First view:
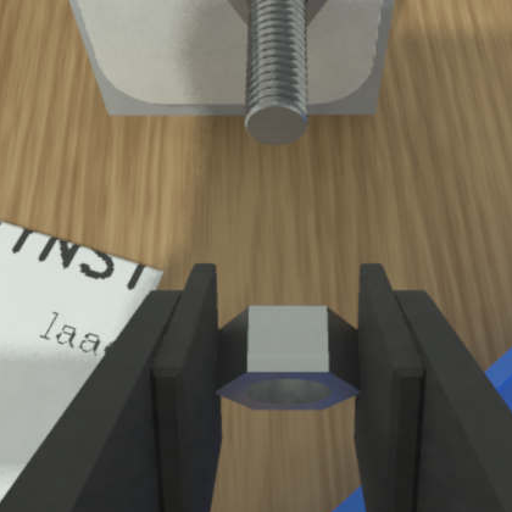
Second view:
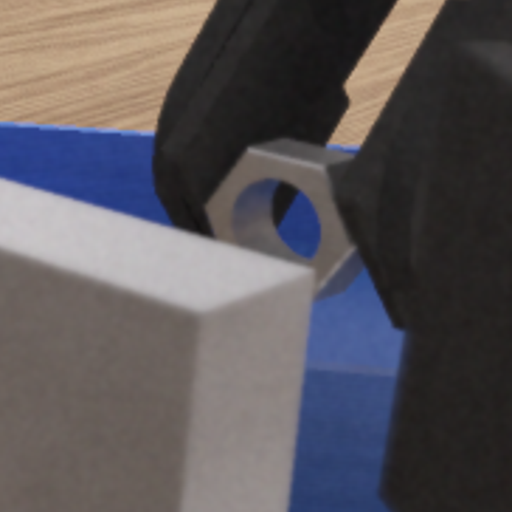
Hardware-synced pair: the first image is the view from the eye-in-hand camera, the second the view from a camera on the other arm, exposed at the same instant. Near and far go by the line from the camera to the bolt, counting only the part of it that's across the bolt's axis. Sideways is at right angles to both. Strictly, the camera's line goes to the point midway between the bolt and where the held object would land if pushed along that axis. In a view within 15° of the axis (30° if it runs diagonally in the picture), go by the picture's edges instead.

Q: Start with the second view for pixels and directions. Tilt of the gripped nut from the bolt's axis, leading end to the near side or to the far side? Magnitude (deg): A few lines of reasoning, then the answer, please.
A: Leading end at (275, 226)
10 mm back along its center line: (331, 208)
If it were straight, that would be at (332, 207)
The difference has a component of 0.7 px to the far side
At about 9.84 px/mm, that's 0.7 / 9.84 = 0.1 mm
Its back end leans asin(0.1 / 10) = 1° that way, so its leading end points to the near side
=> 1 degree to the near side
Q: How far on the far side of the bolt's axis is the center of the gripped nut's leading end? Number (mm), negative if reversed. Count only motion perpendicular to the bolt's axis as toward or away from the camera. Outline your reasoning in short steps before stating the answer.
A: The second view: leading end at (275, 226), bolt at (114, 286)
The first view: leading end at (287, 328), bolt at (276, 126)
Let g be the gap along the axis, d the offset away from the second view's camera, and s the offset downward in the second view
s ≈ -0.6 mm
In the second view it looks 15.1 mm out along the axis: 0.6 g - 0.8 d = 15.1
In the first view it looks 20.5 mm out along the axis: 0.77 g + 0.32 d + 0.55 s = 20.5
Solving: g = 26.6 mm, d = 1.1 mm
=> +1.1
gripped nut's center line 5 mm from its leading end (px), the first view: (288, 375)
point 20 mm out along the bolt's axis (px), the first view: (275, 271)
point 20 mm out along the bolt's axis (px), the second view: (249, 241)
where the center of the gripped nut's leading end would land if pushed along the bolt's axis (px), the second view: (99, 284)
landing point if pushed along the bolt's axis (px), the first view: (287, 127)
